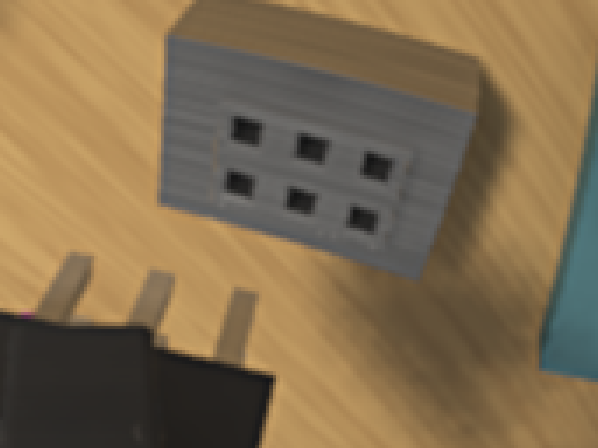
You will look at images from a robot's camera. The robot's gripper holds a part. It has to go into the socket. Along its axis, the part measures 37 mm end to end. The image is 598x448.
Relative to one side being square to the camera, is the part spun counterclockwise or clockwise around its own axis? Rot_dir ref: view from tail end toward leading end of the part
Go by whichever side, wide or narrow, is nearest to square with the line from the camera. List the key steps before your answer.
Across its leading end, its midline runs from (70, 292) to (250, 333)
Square to the camera, that would run from (72, 277) to (245, 347)
So it's rolled about 12° counterclockwise
So: Counterclockwise
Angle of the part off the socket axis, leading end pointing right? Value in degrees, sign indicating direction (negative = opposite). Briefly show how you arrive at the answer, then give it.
Leading end at (159, 312)
10 mm back along its center line: (140, 357)
If it were straight, that would be at (134, 360)
The difference has a component of 5.1 px right
At about 7.21 px/mm, that's 5.1 / 7.21 = 0.7 mm
Its tail end leans asin(0.7 / 10) = 4° that way, so its leading end points left
So: -4
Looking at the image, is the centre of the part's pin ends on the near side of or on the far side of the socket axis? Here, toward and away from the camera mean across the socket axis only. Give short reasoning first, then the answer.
Leading end at (159, 312), socket at (305, 178)
Gap along the axis ≈ 41.5 mm
Pushed straight in, it lands at (236, 161)
Its miss has a component of 13.7 px to the far side
Scale that way ≈ 4.4 px/mm
Offset = 13.7 / 4.4 = 3.1 mm
So: Far side
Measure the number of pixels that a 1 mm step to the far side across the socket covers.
4.5
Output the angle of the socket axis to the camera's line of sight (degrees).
35
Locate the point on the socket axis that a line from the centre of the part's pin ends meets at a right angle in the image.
(244, 335)
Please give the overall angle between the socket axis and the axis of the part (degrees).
7
